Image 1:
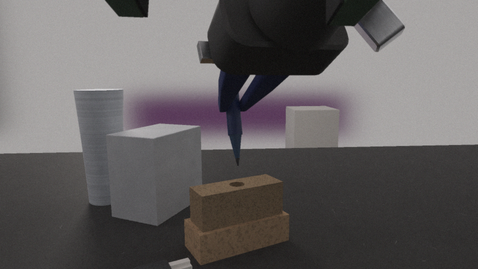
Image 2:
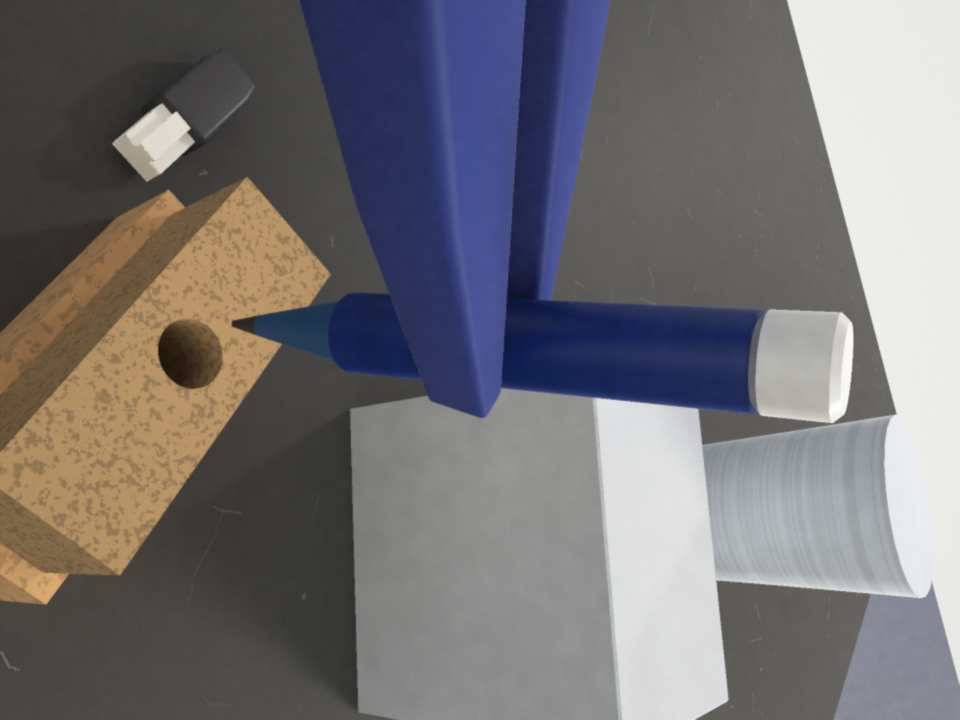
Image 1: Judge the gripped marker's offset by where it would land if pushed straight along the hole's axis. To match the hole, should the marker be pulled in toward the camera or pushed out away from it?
Pushed out
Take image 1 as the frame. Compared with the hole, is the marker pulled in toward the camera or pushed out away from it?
Pulled in
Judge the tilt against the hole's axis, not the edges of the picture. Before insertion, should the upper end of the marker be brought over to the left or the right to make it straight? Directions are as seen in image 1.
right
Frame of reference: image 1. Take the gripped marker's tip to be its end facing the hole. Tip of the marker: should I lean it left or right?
Left.
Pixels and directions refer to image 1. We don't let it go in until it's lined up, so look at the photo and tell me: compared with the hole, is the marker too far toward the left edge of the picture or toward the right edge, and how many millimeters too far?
Toward the right edge, 1.0 mm
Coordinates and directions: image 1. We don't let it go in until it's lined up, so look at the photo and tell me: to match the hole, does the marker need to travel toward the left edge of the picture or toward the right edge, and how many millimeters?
Toward the left edge, 1.0 mm
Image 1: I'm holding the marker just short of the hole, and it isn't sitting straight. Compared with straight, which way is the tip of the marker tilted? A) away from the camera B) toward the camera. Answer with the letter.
B
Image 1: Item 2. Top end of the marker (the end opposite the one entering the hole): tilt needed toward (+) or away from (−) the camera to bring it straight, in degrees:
15.2°
